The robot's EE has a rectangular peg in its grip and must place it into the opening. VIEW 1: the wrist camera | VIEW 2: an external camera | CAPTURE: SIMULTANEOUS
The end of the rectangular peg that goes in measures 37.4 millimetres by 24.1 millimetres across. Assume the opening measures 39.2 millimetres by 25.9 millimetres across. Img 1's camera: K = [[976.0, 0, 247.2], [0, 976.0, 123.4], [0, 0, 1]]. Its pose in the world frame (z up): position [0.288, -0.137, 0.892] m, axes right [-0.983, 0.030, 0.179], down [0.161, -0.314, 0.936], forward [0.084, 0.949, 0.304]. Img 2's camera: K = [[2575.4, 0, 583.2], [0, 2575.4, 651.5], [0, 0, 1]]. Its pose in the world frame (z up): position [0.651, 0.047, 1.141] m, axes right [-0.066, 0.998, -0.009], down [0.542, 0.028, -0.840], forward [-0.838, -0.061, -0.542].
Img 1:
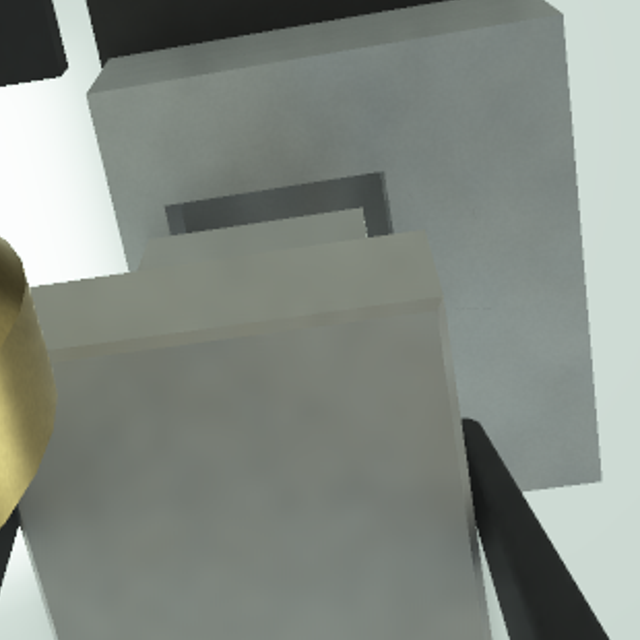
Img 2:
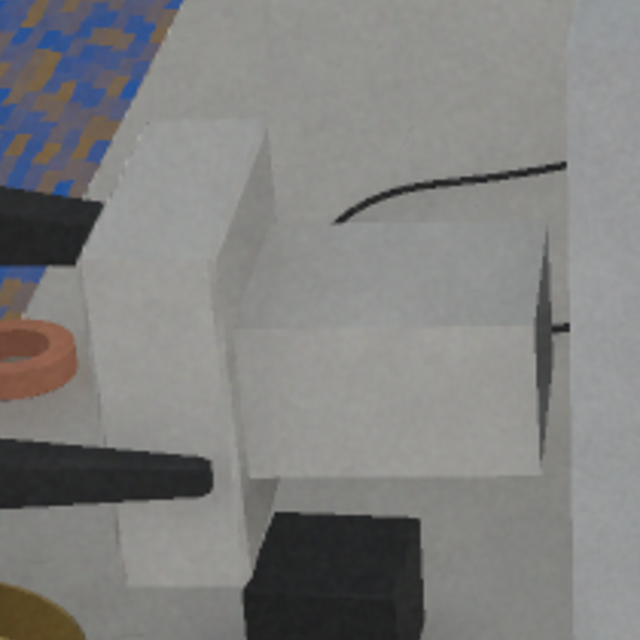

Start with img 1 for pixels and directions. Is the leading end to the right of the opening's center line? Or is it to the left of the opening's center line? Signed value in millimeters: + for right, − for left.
-3
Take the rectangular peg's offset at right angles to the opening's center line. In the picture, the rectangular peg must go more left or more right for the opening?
More right
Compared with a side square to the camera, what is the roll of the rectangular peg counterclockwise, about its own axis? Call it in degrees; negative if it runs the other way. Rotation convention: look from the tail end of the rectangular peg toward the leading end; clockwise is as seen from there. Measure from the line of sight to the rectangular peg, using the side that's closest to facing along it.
15
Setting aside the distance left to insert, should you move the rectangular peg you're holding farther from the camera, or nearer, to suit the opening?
Nearer
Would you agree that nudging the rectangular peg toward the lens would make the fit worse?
No
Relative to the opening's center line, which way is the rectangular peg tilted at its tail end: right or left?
left
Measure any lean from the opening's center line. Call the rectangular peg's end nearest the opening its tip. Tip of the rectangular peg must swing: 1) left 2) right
1
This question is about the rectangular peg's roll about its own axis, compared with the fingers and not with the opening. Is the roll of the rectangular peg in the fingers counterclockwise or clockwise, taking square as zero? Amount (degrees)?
counterclockwise, 11 degrees
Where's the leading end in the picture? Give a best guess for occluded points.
(266, 286)
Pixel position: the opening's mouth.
(285, 254)
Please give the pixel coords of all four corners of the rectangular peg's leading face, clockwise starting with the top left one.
(149, 239), (362, 207), (383, 332), (177, 359)
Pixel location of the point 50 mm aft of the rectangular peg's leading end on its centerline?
(250, 467)
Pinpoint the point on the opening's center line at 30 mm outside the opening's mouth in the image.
(286, 342)
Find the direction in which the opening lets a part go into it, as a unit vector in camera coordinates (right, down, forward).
[0.03, -0.31, 0.95]
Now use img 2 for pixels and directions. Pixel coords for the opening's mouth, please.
(584, 351)
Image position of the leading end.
(544, 345)
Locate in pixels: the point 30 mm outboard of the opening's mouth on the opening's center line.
(387, 346)
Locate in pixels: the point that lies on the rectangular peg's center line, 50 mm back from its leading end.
(213, 348)
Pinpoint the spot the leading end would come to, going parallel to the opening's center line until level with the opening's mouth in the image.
(582, 346)
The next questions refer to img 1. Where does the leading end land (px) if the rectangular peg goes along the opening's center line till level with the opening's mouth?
(267, 271)
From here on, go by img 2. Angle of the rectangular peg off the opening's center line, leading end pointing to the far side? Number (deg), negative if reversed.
1
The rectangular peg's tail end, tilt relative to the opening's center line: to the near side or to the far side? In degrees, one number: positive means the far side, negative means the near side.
-1
